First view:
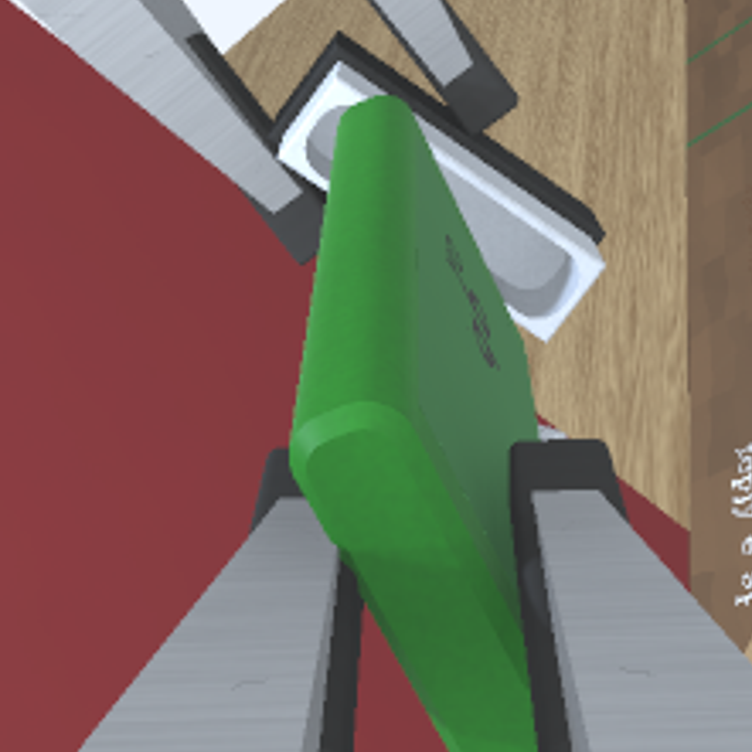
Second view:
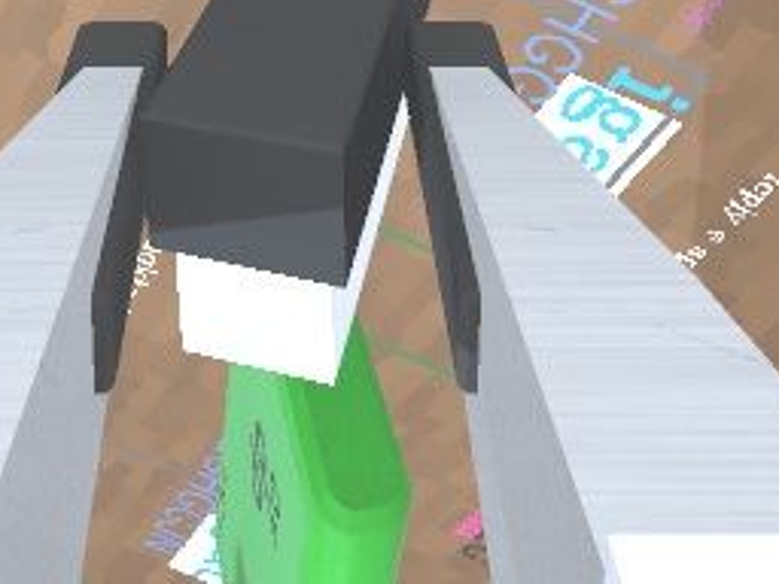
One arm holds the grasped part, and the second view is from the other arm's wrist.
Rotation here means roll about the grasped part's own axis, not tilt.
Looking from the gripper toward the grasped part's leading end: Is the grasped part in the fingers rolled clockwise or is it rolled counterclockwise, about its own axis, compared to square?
counterclockwise
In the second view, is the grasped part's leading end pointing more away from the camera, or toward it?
toward
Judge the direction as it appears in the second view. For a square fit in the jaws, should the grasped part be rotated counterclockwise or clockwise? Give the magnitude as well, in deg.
counterclockwise, 23°
